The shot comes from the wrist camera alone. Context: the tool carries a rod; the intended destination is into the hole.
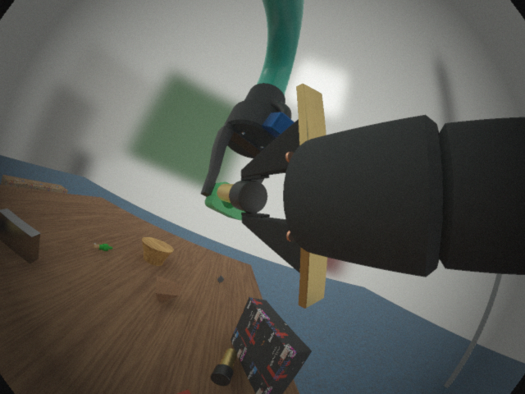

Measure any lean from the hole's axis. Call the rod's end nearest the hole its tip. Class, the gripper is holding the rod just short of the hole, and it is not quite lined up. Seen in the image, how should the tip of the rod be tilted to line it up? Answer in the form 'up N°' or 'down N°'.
down 4°
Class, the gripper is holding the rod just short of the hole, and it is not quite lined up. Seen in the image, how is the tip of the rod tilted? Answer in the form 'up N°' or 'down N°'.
up 4°
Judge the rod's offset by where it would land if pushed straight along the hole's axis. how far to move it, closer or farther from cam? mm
farther, 12.4 mm
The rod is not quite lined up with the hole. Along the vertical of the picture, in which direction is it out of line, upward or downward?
Upward
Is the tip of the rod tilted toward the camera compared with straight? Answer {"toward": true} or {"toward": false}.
{"toward": false}
